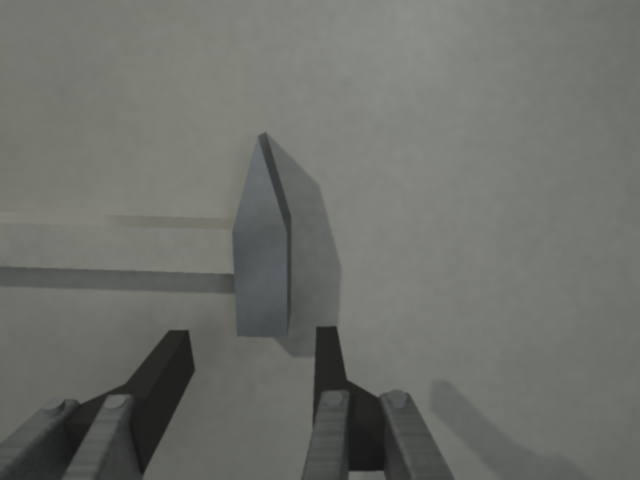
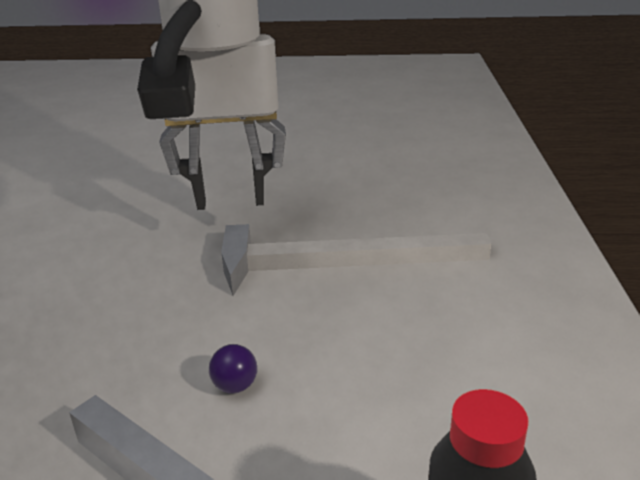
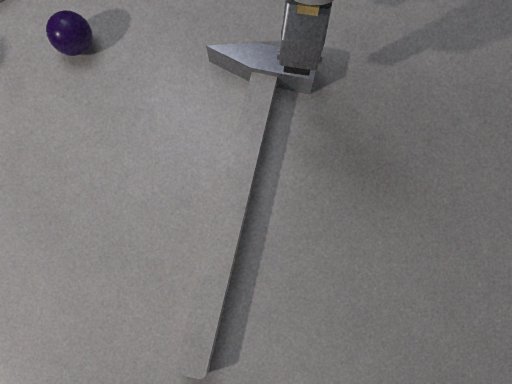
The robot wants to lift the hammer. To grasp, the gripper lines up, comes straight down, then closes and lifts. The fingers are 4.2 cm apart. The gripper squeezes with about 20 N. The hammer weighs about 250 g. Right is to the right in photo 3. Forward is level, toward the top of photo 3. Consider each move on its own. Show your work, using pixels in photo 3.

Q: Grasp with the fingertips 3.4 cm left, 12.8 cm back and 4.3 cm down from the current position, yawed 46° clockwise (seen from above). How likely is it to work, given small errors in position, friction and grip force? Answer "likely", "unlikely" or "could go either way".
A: Open fingertips: [223, 262] and [275, 226]
Their height above the table: 0.6 cm
Way in: a finger hits the hammer at [220, 277].
Answer: unlikely

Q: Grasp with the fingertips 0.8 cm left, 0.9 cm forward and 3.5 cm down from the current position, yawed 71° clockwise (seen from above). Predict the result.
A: Open fingertips: [257, 60] and [313, 50]
Their height above the table: 1.4 cm
Way in: a finger hits the hammer at [259, 64].
Answer: A finger hits the hammer on the way in.

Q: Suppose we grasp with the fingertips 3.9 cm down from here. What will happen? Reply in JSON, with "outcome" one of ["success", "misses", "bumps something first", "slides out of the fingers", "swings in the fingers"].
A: Open fingertips: [292, 94] and [300, 44]
Their height above the table: 1.0 cm
Way in: clear.
The fingers overlap it by 1.1 cm from their tips.
Width at the pads: 2.0 cm
Once gripped, the pads press on it head-on.
Weight: about 250 g
Center of mass: [265, 86], 2.5 cm horizontally from the middle of where it's gripped
The pads can hold that.
Answer: {"outcome": "success"}

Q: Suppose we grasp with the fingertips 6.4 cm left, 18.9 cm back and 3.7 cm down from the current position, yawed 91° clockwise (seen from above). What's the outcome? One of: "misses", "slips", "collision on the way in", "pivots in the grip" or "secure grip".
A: Open fingertips: [166, 335] and [233, 348]
Their height above the table: 1.2 cm
Way in: clear.
The fingers overlap it by 0.4 cm from their tips.
Width at the pads: 1.8 cm
Once gripped, the pads press on it head-on.
Weight: about 250 g
Center of mass: [265, 86], 18.1 cm horizontally from the middle of where it's gripped
That's more twist than the pads can resist.
Answer: pivots in the grip
